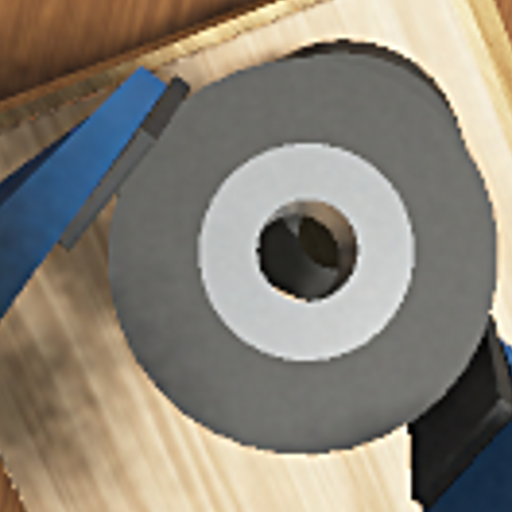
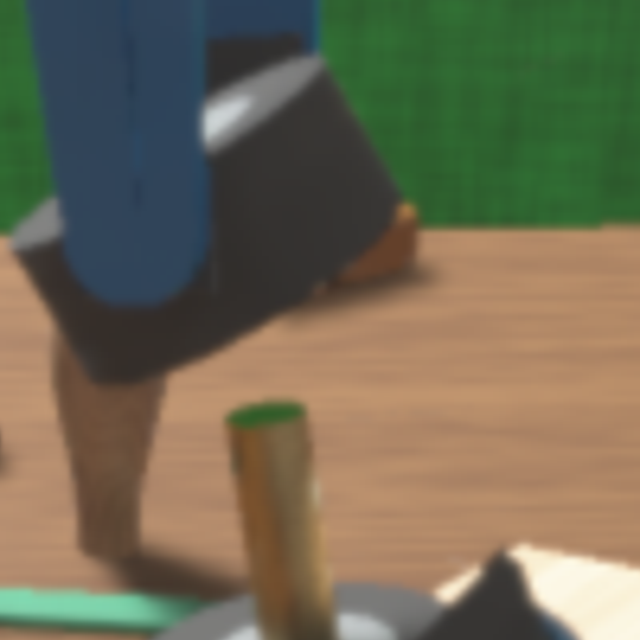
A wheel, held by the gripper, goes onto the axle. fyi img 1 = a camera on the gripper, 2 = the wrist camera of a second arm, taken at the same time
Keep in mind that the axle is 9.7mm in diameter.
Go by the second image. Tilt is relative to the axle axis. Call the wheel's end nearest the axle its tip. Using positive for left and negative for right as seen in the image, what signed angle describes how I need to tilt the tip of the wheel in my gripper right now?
22°
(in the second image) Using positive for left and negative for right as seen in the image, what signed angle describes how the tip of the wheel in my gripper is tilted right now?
-22°
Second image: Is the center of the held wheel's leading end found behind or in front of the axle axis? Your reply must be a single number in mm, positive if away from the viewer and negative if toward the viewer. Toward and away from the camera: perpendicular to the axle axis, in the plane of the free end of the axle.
-4.3
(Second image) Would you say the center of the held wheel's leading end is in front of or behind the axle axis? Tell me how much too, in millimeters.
In front, 4.3 mm
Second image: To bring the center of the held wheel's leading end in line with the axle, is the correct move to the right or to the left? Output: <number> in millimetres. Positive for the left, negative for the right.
0.1
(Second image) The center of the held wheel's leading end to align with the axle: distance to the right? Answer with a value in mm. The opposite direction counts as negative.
-0.1
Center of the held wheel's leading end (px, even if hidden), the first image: [295, 258]
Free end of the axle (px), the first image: [334, 233]
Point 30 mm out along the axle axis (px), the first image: [324, 312]
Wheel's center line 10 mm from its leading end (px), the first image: [301, 254]
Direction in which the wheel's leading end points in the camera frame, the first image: [-0.13, 0.21, 0.97]
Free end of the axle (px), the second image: [265, 413]
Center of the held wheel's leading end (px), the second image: [247, 289]
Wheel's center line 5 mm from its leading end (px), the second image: [225, 251]
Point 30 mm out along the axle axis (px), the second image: [226, 158]
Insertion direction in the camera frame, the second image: [0.15, 0.98, 0.08]
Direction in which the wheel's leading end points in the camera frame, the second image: [0.51, 0.86, 0.07]
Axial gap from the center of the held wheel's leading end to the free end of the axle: 15.7 mm
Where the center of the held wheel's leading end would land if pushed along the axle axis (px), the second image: [268, 424]
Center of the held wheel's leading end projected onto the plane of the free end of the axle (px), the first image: [304, 222]
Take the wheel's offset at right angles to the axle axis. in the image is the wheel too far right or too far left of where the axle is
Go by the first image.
too far left
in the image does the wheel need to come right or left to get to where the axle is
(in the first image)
right
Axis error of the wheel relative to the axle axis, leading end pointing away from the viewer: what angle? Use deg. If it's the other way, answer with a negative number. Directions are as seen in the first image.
21
